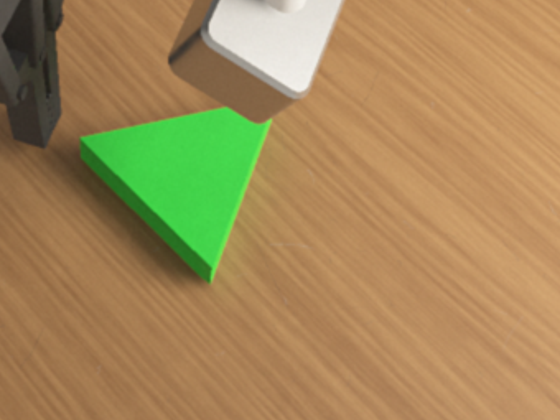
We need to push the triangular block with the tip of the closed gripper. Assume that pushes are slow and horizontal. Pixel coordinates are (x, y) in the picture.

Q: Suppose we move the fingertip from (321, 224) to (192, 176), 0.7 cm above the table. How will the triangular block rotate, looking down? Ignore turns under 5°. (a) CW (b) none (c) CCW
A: b
